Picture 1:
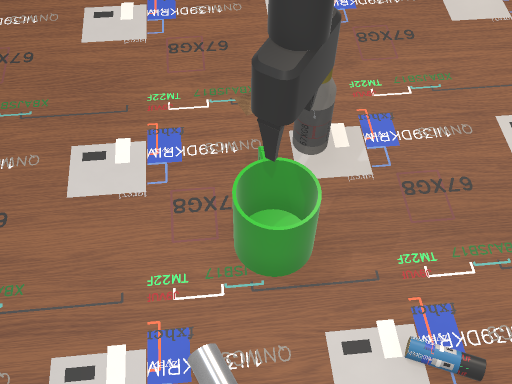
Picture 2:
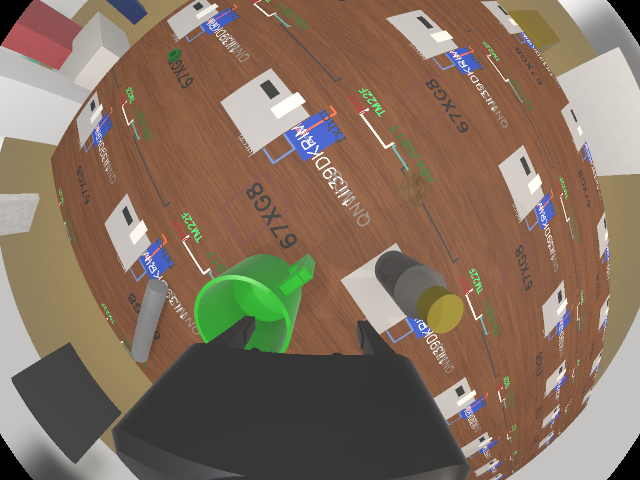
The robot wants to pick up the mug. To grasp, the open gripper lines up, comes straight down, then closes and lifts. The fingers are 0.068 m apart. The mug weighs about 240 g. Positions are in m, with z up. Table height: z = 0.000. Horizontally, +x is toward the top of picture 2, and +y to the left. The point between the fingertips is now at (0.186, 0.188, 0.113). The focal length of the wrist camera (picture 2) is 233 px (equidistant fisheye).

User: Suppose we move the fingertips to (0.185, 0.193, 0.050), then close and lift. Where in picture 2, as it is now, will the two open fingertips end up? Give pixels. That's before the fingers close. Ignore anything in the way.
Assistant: (269, 292) and (342, 295)

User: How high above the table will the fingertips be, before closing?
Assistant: 0.050 m

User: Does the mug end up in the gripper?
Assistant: Yes

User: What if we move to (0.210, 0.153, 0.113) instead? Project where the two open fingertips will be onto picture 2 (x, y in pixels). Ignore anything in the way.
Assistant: (306, 291) and (410, 291)

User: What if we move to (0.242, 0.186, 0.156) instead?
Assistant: (225, 252) and (380, 256)
